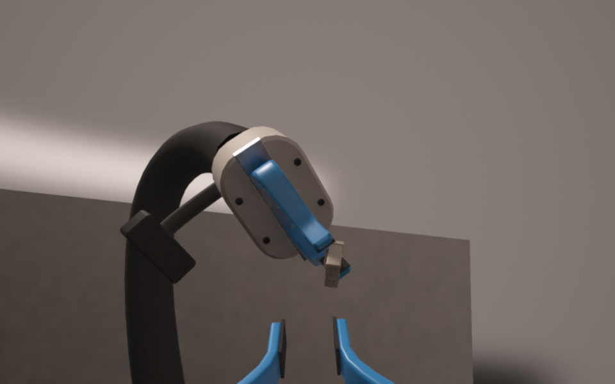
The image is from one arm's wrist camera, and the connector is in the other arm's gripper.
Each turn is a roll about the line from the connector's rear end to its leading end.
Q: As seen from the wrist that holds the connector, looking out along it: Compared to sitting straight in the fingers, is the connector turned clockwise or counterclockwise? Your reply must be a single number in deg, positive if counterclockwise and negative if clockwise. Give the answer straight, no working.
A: 30

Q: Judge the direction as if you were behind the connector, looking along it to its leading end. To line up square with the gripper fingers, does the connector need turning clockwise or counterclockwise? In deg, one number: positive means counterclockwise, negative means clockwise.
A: -30

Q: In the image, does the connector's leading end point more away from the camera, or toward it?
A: Toward
